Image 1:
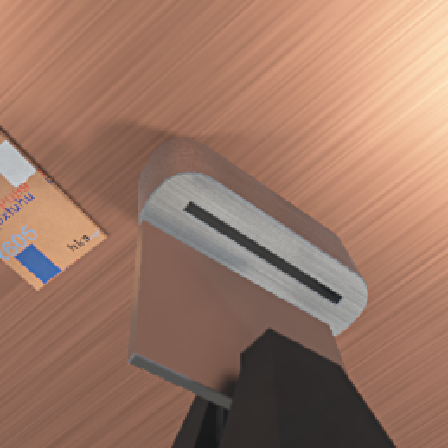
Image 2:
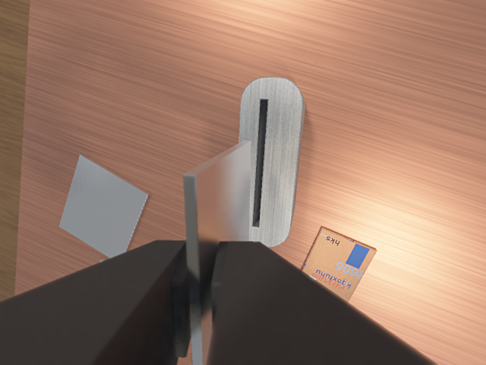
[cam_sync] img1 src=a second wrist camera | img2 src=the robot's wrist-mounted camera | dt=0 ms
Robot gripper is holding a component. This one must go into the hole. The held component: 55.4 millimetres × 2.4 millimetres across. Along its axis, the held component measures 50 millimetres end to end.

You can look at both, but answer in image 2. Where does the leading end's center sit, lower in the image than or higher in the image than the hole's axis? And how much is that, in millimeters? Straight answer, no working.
lower, 14 mm
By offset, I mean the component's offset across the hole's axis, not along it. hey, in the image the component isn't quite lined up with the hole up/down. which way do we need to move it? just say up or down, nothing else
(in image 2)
up
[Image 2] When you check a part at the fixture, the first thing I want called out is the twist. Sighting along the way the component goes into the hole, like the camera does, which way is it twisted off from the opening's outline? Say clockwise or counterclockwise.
counterclockwise
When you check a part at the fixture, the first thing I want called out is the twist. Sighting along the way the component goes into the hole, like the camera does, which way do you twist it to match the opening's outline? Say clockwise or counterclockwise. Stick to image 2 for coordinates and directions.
clockwise
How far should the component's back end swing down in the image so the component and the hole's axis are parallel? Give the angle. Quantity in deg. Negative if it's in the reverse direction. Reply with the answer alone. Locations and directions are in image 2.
-2
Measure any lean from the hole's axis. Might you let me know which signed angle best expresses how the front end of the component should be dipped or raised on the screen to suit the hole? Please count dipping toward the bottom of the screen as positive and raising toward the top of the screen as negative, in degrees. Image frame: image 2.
+2°
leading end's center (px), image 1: (239, 279)
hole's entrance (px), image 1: (268, 257)
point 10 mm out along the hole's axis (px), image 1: (274, 274)
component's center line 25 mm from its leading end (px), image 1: (251, 339)
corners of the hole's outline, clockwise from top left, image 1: (190, 201), (343, 297), (336, 305), (183, 210)
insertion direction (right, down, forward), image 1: [-0.15, -0.53, 0.83]
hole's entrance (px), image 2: (259, 167)
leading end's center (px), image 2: (246, 216)
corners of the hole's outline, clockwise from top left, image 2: (260, 99), (267, 99), (258, 227), (252, 226)
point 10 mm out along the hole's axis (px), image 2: (254, 171)
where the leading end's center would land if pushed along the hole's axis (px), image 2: (258, 198)
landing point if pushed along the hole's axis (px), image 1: (228, 234)
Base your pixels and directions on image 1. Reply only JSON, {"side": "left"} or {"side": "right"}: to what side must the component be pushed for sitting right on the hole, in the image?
{"side": "right"}
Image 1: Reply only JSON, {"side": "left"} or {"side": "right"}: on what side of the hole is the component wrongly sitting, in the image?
{"side": "left"}
